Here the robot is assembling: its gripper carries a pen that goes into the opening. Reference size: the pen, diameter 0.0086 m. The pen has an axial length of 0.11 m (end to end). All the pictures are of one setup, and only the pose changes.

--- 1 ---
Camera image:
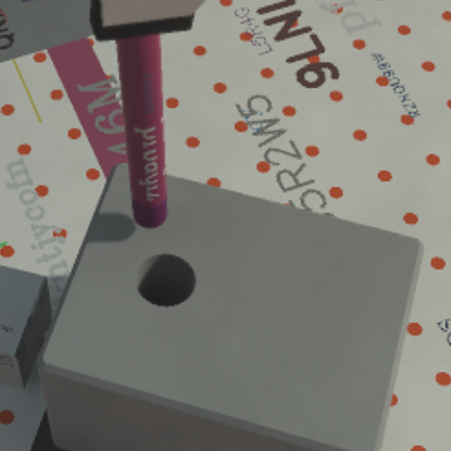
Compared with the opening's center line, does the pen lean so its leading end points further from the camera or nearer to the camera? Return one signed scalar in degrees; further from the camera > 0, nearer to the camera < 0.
2

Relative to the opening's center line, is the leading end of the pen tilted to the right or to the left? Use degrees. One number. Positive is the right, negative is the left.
3
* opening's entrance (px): (165, 280)
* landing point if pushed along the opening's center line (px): (150, 226)
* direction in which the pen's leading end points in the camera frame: [0.06, 0.41, 0.91]

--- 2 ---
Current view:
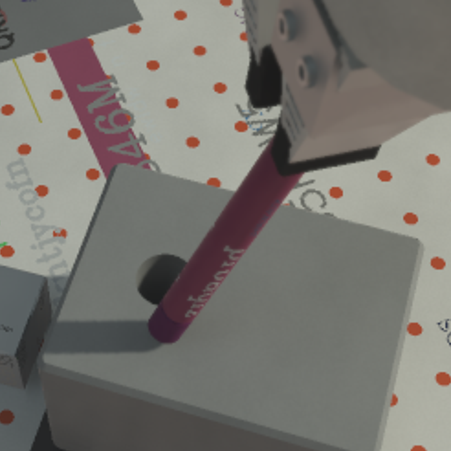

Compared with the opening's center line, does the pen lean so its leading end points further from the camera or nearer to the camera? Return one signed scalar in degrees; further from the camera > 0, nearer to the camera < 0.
-5

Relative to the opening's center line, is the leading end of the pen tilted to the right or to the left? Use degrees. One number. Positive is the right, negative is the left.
-18
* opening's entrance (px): (165, 280)
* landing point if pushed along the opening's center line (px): (163, 335)
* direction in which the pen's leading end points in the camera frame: [-0.31, 0.46, 0.83]
